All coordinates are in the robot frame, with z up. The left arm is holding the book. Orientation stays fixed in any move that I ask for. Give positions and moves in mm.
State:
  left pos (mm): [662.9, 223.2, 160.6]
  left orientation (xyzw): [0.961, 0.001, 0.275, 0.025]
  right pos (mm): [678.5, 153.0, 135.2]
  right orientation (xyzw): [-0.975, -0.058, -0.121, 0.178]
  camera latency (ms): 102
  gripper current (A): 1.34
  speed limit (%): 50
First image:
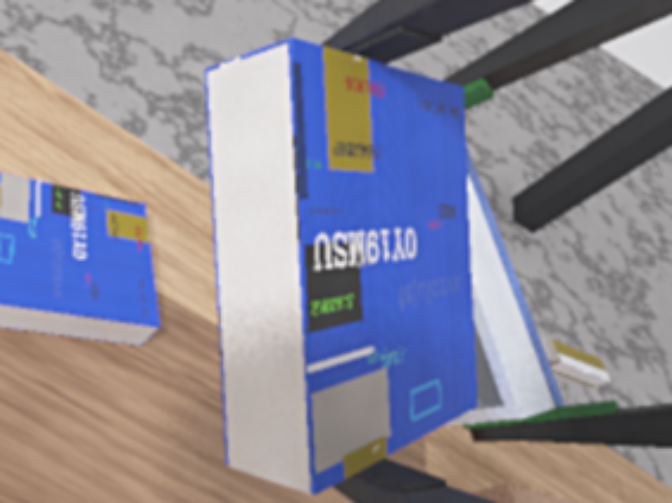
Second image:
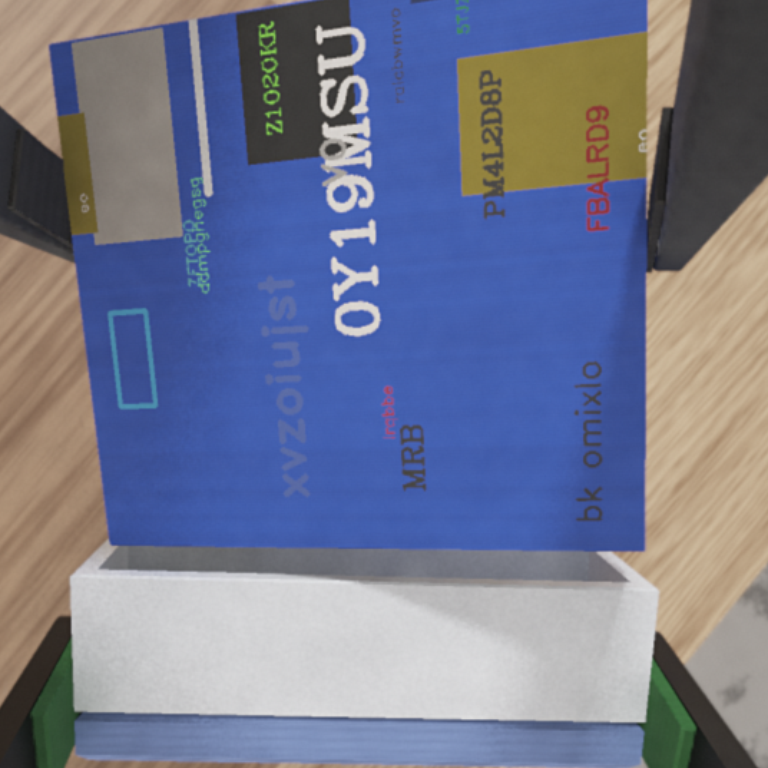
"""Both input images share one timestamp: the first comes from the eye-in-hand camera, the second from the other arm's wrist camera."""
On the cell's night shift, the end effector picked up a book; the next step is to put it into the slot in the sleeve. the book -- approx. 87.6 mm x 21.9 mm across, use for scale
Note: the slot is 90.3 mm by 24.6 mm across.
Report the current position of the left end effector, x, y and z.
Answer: [662.9, 223.2, 160.6]
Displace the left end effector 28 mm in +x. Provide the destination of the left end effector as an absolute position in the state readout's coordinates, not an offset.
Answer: [690.9, 223.2, 160.6]
